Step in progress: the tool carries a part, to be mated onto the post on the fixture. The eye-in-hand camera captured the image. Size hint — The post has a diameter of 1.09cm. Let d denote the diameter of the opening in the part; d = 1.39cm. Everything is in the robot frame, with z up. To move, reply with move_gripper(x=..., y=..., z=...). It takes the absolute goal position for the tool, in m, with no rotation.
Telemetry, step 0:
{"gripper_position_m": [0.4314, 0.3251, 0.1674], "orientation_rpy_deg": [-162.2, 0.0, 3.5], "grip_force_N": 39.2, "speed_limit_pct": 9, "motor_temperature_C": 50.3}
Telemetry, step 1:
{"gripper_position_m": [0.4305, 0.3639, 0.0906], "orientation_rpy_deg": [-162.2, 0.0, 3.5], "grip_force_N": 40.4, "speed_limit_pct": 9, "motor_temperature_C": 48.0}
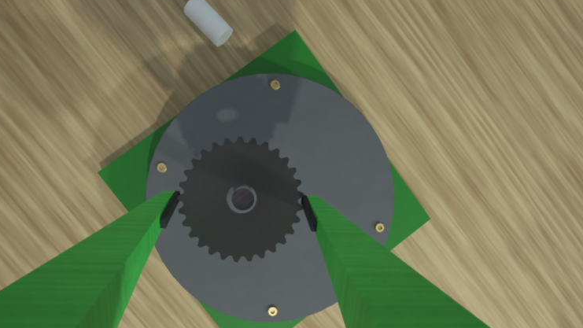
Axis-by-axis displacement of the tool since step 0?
[-0.0009, 0.0388, -0.0768]
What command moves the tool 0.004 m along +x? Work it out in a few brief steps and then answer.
Now at [0.4305, 0.3639, 0.0906]
Move by [0.0040, 0.0000, 0.0000]
x: 0.4305 + 0.0040 = 0.4345
y: 0.3639 + 0.0000 = 0.3639
z: 0.0906 + 0.0000 = 0.0906
=> move_gripper(x=0.4345, y=0.3639, z=0.0906)
